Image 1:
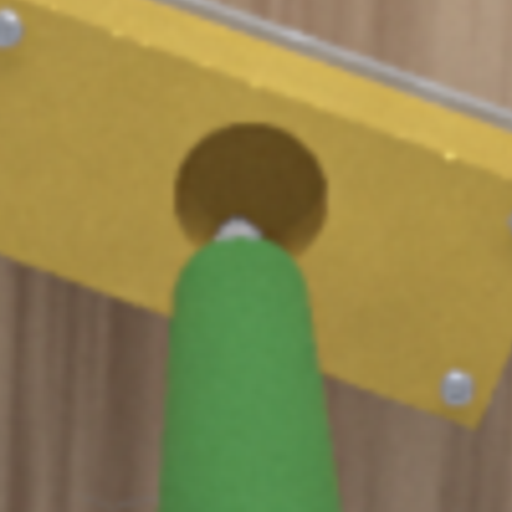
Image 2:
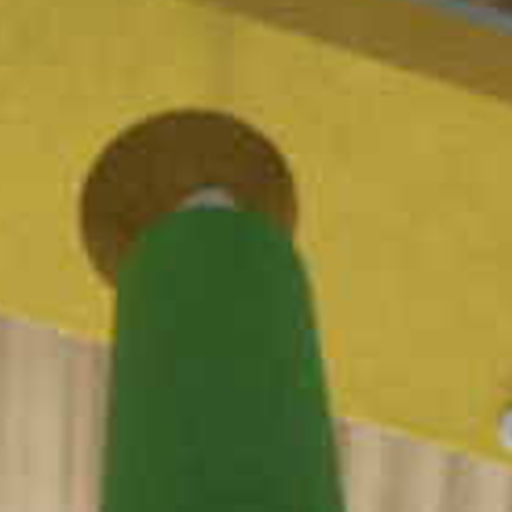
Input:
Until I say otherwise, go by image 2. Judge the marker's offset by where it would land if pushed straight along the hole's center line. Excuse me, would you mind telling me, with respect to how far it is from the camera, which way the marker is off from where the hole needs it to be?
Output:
Too near the camera

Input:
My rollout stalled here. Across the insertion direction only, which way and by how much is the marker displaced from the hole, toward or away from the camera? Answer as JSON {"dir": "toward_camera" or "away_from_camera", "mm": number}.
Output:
{"dir": "toward_camera", "mm": 2.9}

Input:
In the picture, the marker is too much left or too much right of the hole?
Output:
Too much right

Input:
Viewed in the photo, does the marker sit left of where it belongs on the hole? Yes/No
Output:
No

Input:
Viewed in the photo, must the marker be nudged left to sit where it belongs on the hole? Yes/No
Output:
Yes

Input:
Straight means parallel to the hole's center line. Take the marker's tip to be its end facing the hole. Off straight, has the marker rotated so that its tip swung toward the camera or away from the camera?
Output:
Away from the camera

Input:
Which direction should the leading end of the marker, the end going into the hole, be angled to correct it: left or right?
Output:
left

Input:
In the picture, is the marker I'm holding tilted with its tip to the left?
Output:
No
